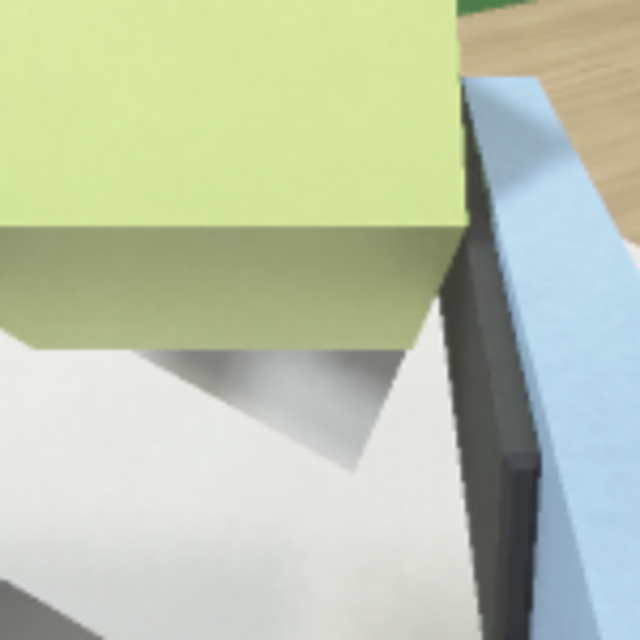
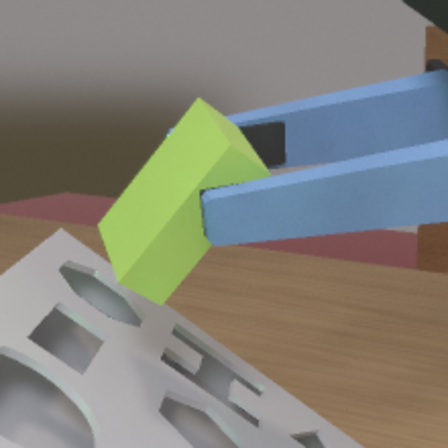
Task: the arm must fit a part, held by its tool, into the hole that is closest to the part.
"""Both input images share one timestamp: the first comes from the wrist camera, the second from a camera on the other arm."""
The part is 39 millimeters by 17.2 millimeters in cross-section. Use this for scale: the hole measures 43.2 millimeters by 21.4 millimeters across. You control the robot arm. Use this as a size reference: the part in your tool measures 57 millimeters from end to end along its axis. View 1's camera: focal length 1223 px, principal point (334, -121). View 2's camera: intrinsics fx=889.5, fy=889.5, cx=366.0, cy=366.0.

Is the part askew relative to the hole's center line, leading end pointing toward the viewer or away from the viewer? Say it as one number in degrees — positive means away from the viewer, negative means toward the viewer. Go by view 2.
1

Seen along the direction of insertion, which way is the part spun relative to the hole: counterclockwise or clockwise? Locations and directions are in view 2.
It's spun counterclockwise.

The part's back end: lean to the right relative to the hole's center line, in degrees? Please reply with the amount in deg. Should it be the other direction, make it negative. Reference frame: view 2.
2

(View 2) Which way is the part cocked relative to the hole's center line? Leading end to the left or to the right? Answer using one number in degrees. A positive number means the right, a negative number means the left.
-2
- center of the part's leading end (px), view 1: (226, 262)
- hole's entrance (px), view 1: (240, 310)
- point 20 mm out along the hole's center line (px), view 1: (235, 279)
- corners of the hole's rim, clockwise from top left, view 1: (138, 163), (425, 310), (354, 473), (53, 309)
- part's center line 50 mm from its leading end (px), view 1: (169, 122)
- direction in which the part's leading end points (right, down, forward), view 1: [0.00, 0.47, 0.88]
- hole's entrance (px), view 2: (70, 336)
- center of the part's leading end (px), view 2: (128, 264)
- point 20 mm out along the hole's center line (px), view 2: (103, 293)
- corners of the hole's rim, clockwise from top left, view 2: (59, 301), (108, 335), (83, 375), (26, 337)
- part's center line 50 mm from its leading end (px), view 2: (219, 151)
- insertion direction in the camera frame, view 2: [-0.64, 0.74, 0.22]
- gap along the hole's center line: 0.0337 m
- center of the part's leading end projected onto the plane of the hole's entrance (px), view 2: (72, 338)
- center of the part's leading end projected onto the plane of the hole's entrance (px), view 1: (236, 316)
